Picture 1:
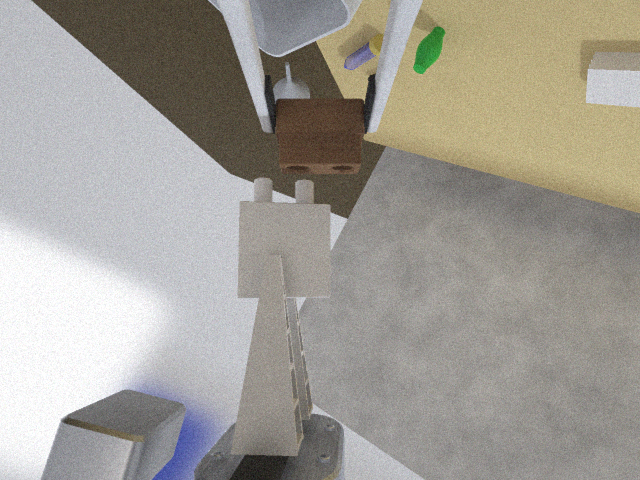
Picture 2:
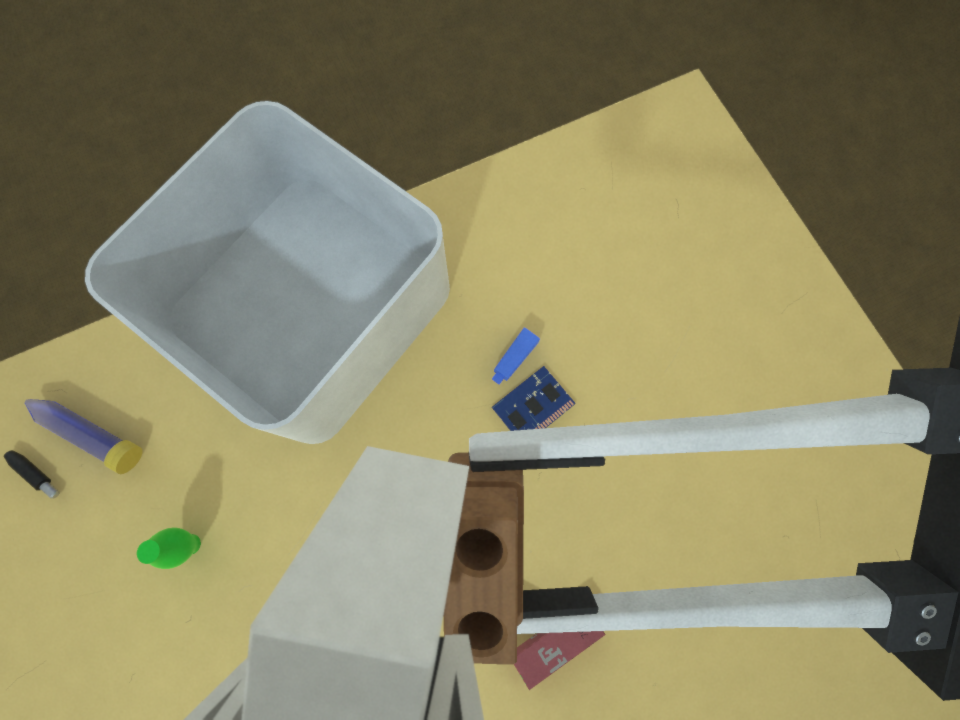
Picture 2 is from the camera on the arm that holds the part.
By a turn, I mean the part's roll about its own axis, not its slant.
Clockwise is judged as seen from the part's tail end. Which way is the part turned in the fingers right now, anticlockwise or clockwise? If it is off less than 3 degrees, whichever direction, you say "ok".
Clockwise
